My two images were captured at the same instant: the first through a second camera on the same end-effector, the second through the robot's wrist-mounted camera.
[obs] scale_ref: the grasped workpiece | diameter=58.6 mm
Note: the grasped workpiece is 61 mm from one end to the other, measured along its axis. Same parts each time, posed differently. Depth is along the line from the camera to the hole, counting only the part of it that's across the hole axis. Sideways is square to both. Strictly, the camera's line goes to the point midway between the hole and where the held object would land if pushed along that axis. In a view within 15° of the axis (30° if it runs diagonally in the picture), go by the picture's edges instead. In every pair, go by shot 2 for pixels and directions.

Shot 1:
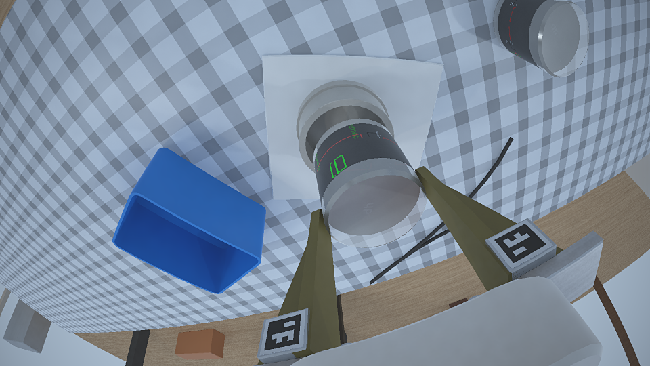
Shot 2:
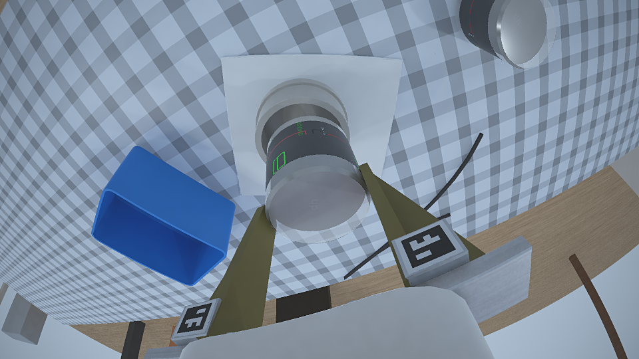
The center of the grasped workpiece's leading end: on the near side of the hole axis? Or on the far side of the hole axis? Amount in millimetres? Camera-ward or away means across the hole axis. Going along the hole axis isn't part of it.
far side, 2 mm
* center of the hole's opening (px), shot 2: (302, 141)
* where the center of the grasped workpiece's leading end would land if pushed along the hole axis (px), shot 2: (307, 143)

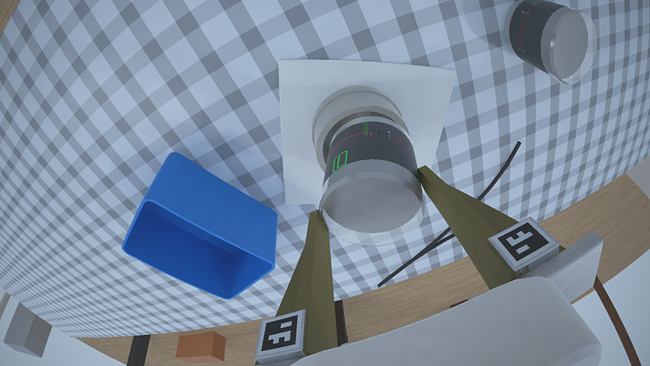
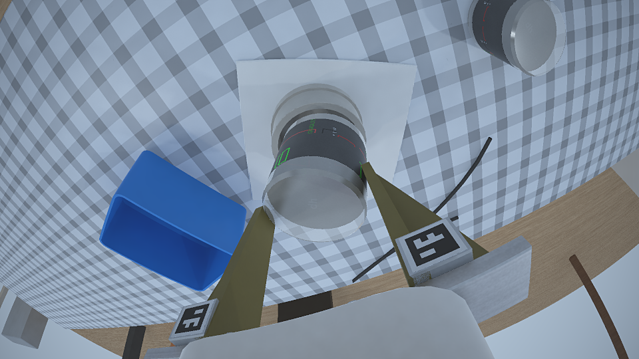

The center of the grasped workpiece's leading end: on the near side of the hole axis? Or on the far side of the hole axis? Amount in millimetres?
near side, 4 mm
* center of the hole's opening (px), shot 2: (319, 146)
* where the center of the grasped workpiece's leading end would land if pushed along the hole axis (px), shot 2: (323, 141)

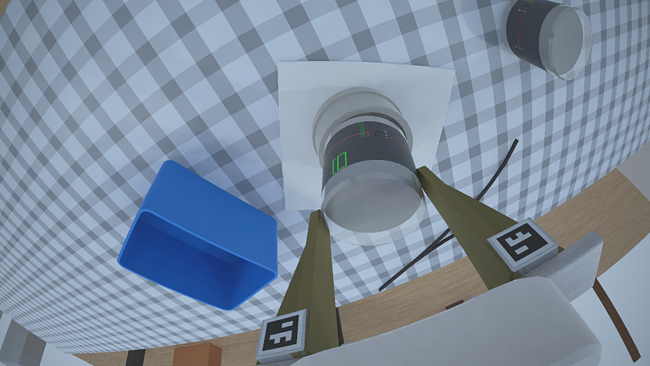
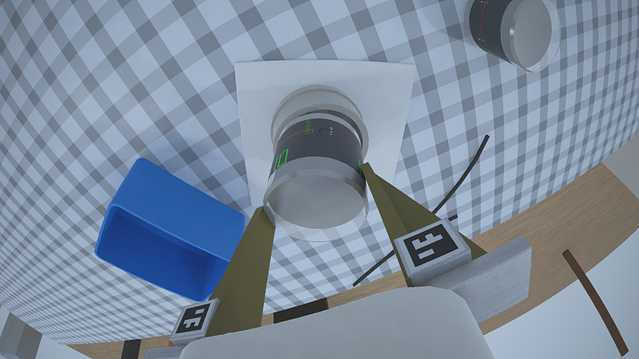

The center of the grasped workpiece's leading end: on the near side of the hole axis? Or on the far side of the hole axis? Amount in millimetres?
near side, 3 mm
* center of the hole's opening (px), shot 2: (321, 148)
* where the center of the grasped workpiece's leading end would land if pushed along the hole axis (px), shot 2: (318, 144)

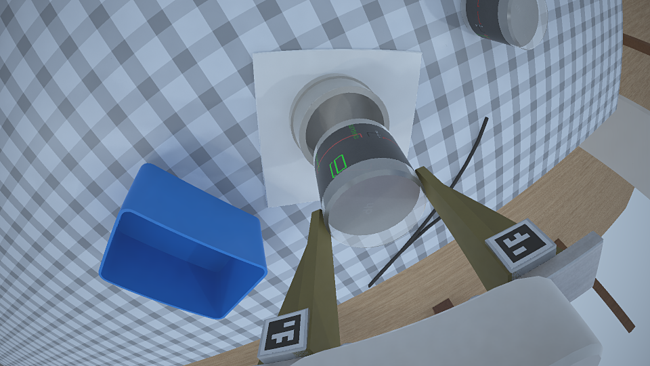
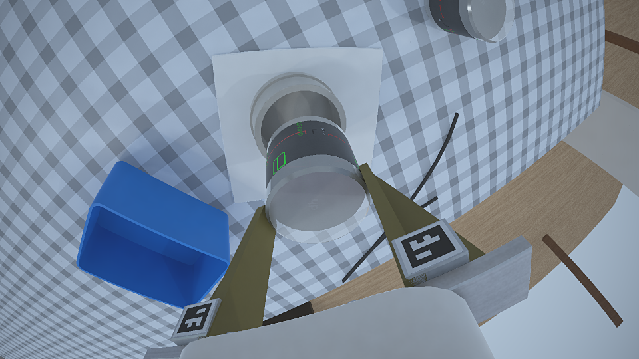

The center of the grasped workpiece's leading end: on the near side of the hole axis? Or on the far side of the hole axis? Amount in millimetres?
far side, 9 mm
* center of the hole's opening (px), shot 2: (301, 130)
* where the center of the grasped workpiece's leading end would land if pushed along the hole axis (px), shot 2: (302, 141)

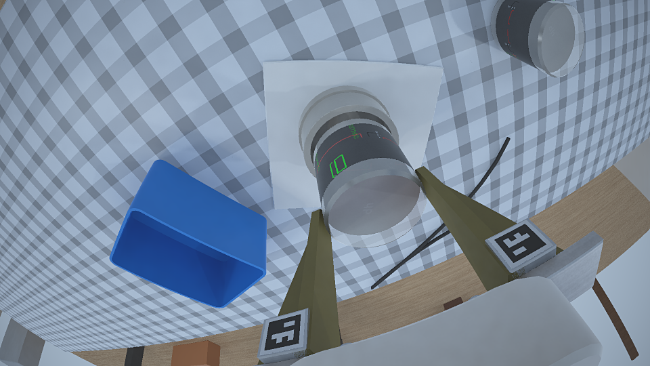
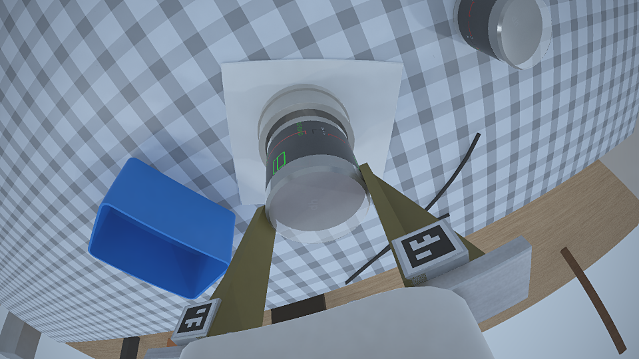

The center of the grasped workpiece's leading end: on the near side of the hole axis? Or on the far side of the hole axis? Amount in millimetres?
0 mm
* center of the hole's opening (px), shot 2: (307, 147)
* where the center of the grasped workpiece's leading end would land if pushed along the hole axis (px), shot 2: (307, 147)
